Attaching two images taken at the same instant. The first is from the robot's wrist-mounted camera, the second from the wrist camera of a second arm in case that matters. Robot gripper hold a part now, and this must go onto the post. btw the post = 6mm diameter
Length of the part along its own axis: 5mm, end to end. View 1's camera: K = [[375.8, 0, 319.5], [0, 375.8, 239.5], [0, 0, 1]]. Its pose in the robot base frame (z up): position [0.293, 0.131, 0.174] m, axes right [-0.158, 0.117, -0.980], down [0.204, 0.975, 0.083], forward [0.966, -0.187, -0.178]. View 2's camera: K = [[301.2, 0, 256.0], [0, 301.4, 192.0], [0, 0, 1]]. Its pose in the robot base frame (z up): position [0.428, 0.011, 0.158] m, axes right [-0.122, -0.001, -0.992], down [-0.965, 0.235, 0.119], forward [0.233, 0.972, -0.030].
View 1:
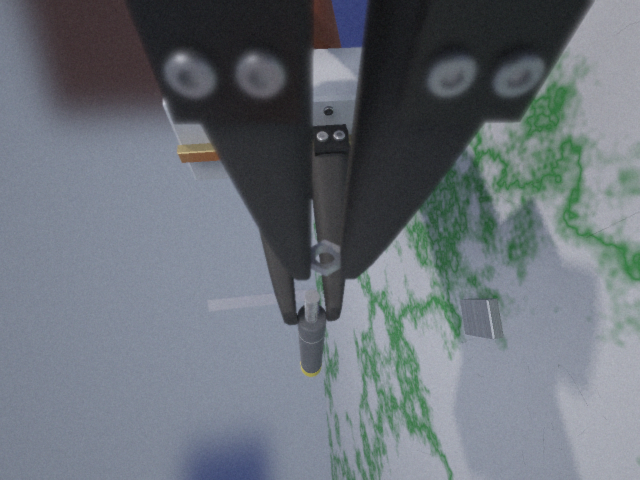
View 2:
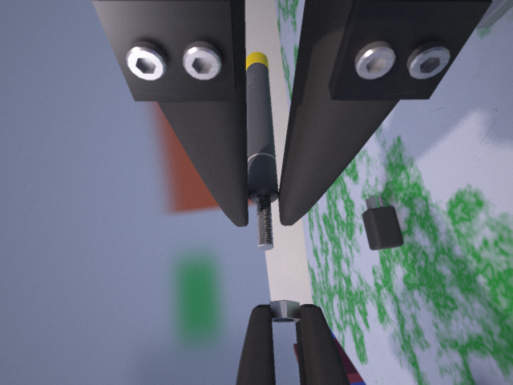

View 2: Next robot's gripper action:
Swing the part's tail end 2 degrees right, pivoting on its leading end. Move the part 4.9 mm left and 3.0 mm away from the camera. Then slide it straight on.
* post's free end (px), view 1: [312, 296]
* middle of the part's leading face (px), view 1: [325, 261]
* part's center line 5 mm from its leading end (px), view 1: [325, 254]
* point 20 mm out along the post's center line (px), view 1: [312, 272]
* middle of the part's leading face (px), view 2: [283, 303]
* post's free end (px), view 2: [265, 247]
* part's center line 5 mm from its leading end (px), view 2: [284, 320]
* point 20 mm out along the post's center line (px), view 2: [268, 303]
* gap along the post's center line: 20.9 mm
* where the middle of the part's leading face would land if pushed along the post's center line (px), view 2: [278, 243]
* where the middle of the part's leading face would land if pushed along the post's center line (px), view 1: [323, 287]
